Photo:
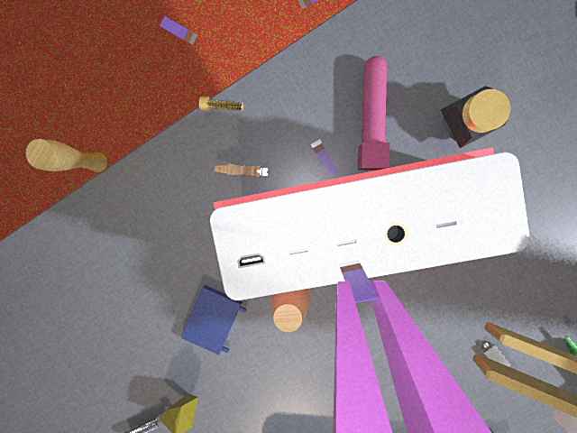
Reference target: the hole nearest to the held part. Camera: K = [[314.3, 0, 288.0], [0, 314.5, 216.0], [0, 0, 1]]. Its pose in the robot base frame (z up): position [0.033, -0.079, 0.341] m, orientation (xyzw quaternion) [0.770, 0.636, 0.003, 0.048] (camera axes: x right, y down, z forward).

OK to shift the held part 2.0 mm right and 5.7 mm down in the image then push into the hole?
Not yet. That move goes the wrong way. Swing the held part's tail end 3° left and 11° up in the image, pivoting on its tip. Shift the held part 2.0 mm right and 5.7 mm up in the image. Then guide it straight in.
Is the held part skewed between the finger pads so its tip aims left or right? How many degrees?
0°
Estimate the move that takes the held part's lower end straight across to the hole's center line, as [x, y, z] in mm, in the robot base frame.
[-5.2, 3.1, 0.0]
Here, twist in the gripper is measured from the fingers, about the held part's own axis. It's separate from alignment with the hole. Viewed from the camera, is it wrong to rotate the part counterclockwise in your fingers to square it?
Yes
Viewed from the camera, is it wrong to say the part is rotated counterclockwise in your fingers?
No
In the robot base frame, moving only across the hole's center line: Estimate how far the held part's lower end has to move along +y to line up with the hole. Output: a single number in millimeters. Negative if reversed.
3.1
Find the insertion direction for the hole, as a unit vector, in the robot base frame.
[0.00, 0.00, -1.00]
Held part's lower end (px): [348, 262]
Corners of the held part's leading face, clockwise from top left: [338, 263], [358, 259], [358, 261], [338, 265]
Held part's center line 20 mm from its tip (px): [356, 281]
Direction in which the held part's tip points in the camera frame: [0.01, -0.26, 0.96]
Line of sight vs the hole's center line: 12°
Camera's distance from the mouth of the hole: 18.5 cm
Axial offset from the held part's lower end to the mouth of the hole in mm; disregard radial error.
Hard to tell from nearly end-on: probably 16 to 35 mm. A side view would help.
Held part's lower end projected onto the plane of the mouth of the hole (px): [342, 252]
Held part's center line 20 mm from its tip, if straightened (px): [354, 272]
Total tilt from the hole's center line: 11°
